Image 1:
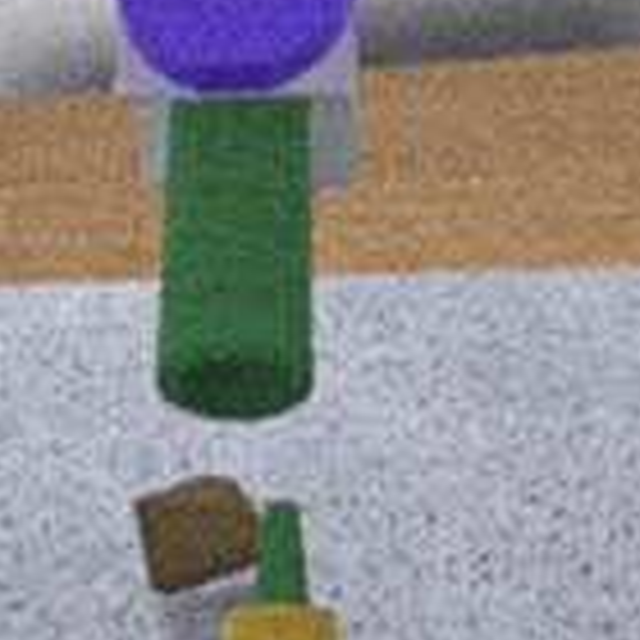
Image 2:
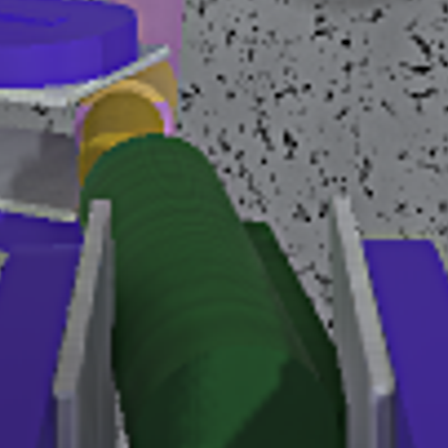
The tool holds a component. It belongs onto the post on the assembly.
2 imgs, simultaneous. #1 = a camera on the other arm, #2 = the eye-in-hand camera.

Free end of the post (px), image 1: (282, 504)
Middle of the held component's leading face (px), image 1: (234, 387)
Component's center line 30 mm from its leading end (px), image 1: (239, 109)
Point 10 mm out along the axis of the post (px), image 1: (283, 382)
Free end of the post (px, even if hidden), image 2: (110, 200)
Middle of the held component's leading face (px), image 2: (150, 202)
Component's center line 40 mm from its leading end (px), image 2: (227, 419)
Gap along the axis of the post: 1.13 cm
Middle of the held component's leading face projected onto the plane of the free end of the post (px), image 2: (155, 159)
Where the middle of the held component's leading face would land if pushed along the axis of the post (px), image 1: (231, 519)
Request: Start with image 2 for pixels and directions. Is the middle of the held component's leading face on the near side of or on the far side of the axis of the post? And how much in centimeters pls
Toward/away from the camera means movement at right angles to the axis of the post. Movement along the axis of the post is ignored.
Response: Near side, 0.50 cm
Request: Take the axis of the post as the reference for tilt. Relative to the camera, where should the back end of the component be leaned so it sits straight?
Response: Away from the camera
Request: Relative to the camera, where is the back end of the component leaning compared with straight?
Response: Toward the camera
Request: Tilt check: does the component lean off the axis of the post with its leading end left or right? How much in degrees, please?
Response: Left, 9°
